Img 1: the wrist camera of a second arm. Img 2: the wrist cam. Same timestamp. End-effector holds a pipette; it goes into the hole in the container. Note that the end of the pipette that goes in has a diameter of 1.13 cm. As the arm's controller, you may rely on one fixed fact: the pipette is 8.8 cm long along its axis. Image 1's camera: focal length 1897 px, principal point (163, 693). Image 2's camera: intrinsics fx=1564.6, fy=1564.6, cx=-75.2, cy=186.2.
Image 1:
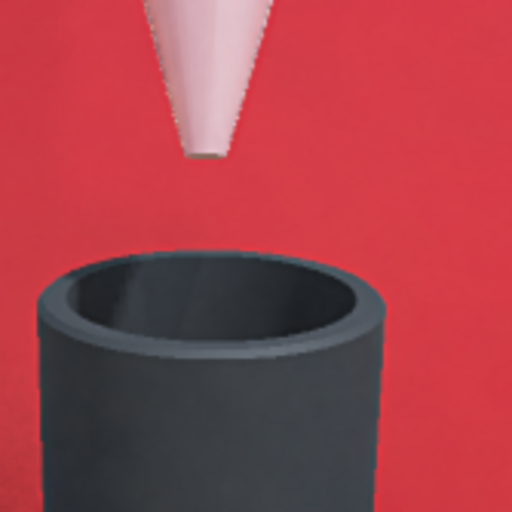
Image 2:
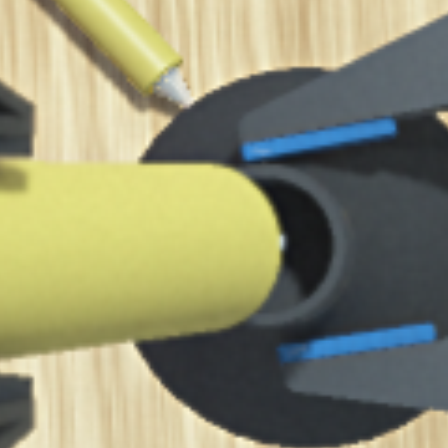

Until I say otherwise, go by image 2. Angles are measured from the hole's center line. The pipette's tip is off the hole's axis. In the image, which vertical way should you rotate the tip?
Down
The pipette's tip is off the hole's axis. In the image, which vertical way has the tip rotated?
Up
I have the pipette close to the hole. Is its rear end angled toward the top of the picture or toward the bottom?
Bottom
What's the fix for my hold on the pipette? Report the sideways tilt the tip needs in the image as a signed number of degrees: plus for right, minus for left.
-21°
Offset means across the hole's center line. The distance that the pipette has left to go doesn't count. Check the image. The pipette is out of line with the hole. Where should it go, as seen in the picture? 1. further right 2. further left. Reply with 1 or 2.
2
